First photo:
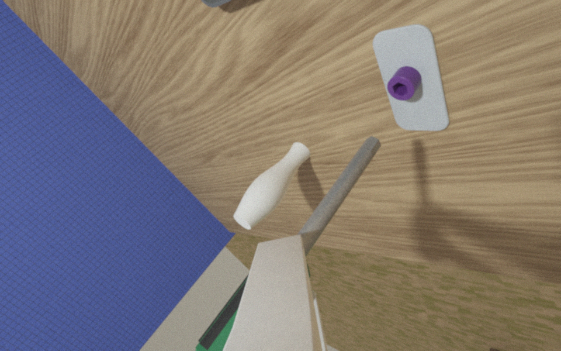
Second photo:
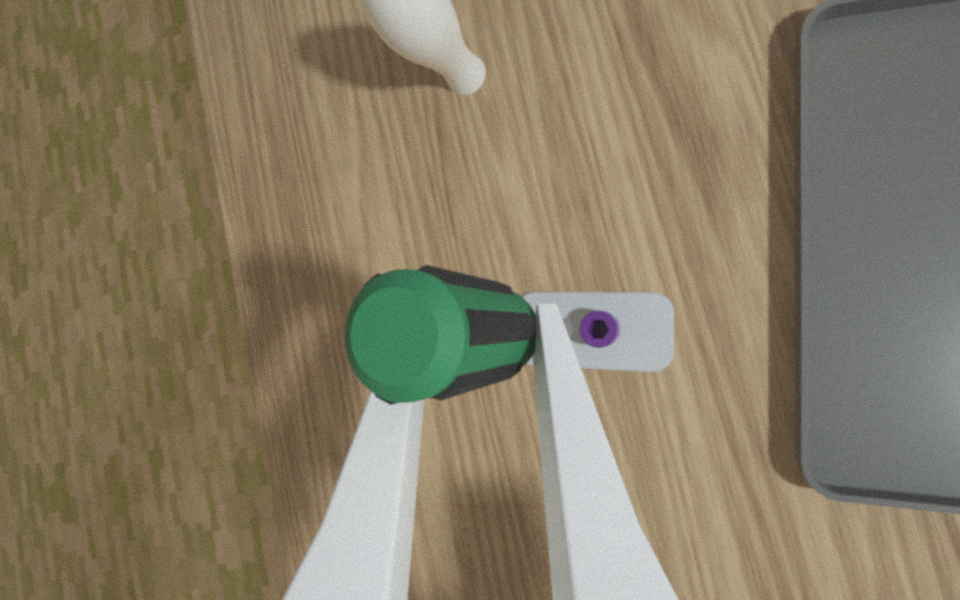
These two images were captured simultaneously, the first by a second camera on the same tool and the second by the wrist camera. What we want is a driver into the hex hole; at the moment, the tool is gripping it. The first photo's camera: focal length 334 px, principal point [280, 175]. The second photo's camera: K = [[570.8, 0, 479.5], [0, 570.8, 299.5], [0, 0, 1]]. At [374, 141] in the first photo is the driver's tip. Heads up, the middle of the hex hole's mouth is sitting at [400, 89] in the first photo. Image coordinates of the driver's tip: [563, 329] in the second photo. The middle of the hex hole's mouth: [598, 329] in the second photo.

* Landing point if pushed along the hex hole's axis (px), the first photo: [402, 100]
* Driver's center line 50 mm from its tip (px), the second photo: [528, 330]
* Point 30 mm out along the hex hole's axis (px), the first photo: [376, 122]
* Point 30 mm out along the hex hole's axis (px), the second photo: [586, 330]
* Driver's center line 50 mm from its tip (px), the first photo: [325, 211]
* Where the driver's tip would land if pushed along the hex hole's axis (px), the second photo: [580, 327]
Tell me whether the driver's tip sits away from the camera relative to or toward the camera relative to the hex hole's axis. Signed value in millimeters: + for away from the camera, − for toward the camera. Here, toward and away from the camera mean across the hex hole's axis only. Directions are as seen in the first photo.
5.7
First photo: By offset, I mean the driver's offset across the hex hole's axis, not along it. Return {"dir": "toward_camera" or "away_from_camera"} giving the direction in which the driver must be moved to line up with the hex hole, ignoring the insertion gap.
{"dir": "toward_camera"}
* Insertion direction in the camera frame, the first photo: [0.57, -0.69, 0.45]
